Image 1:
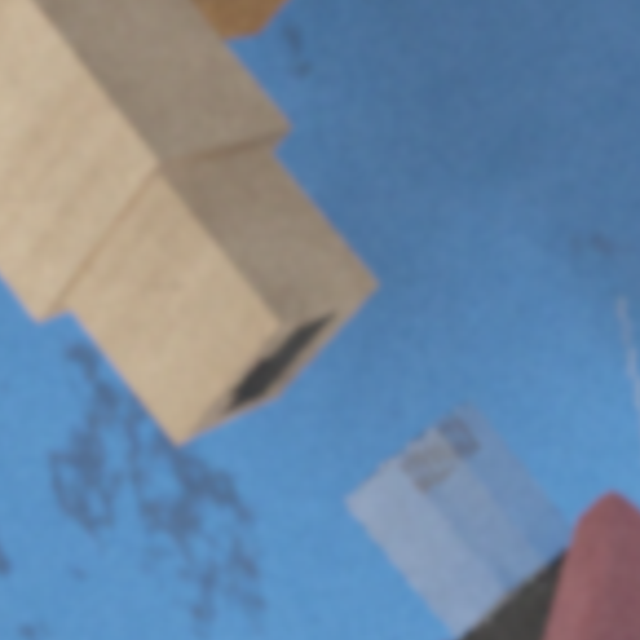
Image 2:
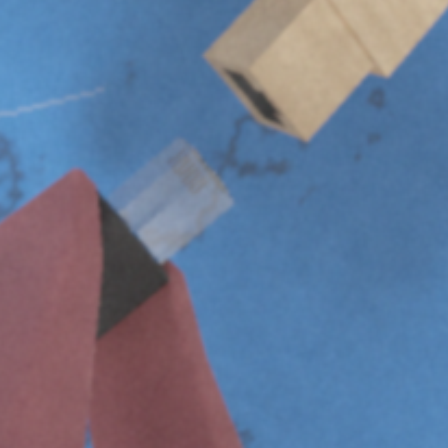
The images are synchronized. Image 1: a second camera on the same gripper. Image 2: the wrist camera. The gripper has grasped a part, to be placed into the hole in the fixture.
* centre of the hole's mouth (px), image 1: x=278, y=363
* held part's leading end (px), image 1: x=405, y=448
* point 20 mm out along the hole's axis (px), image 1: x=428, y=546
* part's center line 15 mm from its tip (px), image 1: x=519, y=589
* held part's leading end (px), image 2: x=207, y=169
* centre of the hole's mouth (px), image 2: x=254, y=97
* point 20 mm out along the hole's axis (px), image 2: x=164, y=191
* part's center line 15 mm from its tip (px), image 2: x=132, y=231
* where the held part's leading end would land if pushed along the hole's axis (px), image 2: x=262, y=110
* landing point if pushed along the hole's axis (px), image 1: x=310, y=333
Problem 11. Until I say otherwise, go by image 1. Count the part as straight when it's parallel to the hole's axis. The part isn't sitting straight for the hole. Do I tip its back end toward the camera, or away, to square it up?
Toward
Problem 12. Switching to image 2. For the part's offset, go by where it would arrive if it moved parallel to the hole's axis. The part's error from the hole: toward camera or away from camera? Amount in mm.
Away from camera, 2.9 mm.
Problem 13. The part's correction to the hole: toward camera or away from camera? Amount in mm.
Toward camera, 2.9 mm.
